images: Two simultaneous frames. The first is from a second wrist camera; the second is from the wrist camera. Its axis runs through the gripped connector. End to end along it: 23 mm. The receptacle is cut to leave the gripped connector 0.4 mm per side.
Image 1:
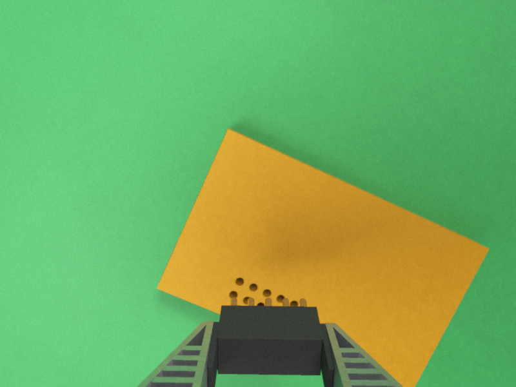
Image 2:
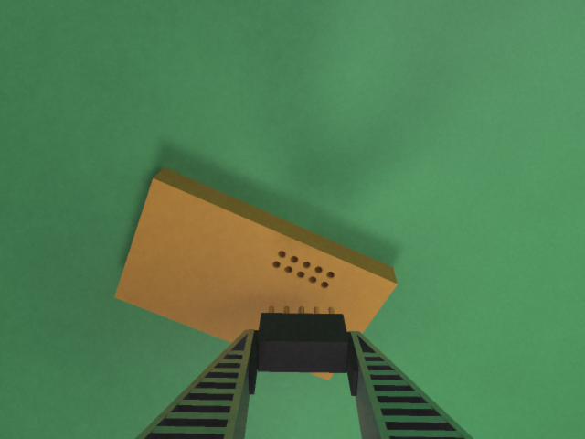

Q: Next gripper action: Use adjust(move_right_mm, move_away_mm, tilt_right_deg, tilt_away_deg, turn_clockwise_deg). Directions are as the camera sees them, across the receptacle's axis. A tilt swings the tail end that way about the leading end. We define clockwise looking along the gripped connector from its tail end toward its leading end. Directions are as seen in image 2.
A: adjust(-0.4, -5.4, -3, 9, 24)

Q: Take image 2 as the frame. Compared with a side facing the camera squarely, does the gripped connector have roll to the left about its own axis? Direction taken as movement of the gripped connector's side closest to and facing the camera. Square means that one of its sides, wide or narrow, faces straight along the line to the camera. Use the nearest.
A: no
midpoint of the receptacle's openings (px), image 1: (264, 300)
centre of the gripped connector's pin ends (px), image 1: (268, 308)
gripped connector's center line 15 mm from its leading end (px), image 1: (269, 338)
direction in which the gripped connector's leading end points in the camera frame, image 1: [0.00, -0.31, 0.95]
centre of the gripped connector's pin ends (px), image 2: (301, 315)
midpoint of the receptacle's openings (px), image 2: (303, 269)
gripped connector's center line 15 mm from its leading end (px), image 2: (302, 341)
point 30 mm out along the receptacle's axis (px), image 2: (299, 323)
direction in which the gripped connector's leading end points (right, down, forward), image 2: [0.00, -0.31, 0.95]
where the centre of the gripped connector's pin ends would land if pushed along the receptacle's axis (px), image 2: (303, 281)
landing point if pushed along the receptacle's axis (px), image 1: (263, 284)

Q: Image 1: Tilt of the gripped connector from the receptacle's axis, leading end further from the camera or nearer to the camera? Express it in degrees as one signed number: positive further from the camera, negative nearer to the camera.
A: -8

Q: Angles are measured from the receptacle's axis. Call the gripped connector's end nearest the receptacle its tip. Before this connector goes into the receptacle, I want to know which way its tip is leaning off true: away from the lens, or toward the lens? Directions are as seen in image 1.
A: Toward the lens
